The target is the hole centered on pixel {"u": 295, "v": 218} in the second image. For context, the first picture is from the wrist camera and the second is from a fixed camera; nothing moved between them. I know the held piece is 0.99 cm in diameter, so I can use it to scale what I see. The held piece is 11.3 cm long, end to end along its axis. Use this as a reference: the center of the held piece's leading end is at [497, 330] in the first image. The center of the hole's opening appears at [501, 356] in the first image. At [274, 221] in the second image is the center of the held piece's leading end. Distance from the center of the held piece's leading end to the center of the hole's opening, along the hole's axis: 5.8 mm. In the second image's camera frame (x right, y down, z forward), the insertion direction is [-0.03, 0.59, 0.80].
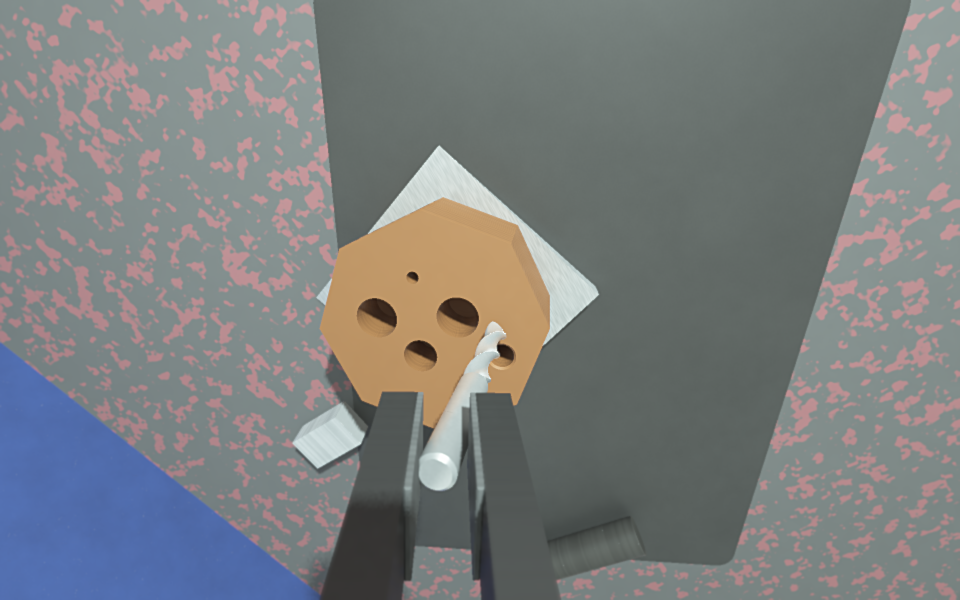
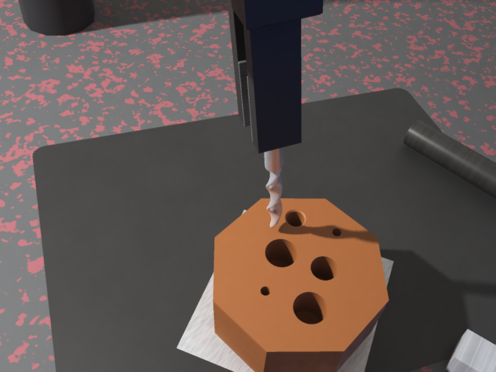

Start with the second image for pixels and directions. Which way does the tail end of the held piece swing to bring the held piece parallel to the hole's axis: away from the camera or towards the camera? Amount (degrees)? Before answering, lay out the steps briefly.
If it were straight, the held piece would be seen about 33° from end-on
It's seen about 30° from end-on
Its tail end leans 33 - 30 = 3° towards the camera, so its leading end points away from the camera
Answer: Away, 3 degrees
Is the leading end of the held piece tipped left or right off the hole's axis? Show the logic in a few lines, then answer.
Leading end at [274, 221]
50 mm back along its center line: [273, 178]
If it were straight, that would be at [280, 174]
The difference has a component of 5.9 px left
At about 1.76 px/mm, that's 5.9 / 1.76 = 3.4 mm
Its tail end leans asin(3.4 / 50) = 4° that way, so its leading end points right
Answer: Right
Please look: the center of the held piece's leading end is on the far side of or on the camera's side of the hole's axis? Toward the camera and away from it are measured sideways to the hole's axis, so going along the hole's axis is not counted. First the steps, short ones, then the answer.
The second image: leading end at [274, 221], hole at [295, 218]
The first image: leading end at [497, 330], hole at [501, 356]
Let g be the gap along the axis, d the offset away from the second image's camera, and s the offset to the right in the second image
s ≈ -13.1 mm
In the second image it looks -4.8 mm out along the axis: 0.56 g + 0.83 d + 0.03 s = -4.8
In the first image it looks -4.4 mm across the axis (right is positive): 0.94 d - 0.33 s = -4.4
Solving: g = 5.9 mm, d = -9.3 mm
Answer: Camera's side
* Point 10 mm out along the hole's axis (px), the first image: [499, 366]
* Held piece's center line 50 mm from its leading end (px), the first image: [479, 371]
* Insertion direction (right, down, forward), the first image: [0.14, -0.31, 0.94]
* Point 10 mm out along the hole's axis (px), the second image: [297, 209]
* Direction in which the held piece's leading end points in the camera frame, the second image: [0.04, 0.55, 0.83]
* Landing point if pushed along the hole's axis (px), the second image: [274, 226]
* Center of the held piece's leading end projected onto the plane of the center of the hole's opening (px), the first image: [498, 325]
